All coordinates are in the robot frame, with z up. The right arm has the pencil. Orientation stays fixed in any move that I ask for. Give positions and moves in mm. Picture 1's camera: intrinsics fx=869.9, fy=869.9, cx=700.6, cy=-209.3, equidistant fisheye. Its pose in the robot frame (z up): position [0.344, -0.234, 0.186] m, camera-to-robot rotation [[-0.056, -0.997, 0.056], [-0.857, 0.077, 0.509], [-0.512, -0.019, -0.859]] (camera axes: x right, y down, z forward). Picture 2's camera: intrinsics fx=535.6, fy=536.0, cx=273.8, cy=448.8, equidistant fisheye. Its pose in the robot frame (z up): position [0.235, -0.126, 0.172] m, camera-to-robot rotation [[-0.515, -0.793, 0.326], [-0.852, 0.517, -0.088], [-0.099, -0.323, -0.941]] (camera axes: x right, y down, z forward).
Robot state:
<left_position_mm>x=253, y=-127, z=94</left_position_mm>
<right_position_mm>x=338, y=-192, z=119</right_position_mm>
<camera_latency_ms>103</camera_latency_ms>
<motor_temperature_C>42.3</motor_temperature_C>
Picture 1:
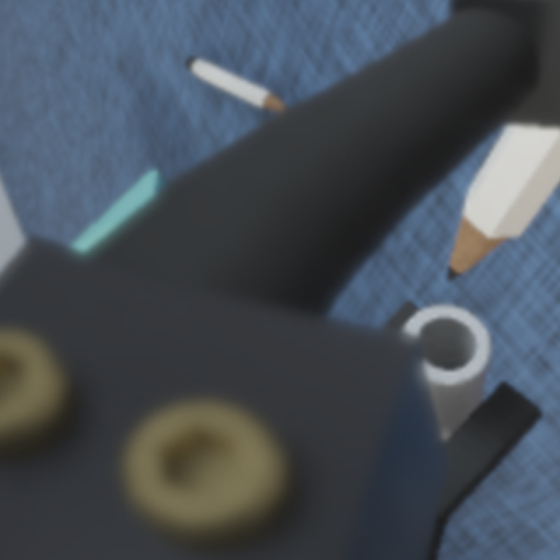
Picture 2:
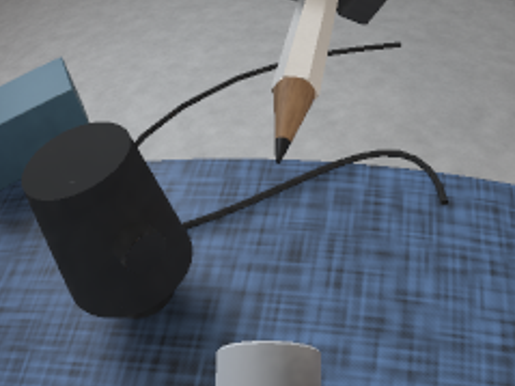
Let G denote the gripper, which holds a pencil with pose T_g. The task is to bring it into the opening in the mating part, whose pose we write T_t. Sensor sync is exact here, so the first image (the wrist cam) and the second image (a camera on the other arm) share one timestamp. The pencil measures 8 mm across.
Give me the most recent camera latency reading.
103 ms
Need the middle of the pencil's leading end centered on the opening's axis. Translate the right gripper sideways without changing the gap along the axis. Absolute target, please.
x=339, y=-191, z=117
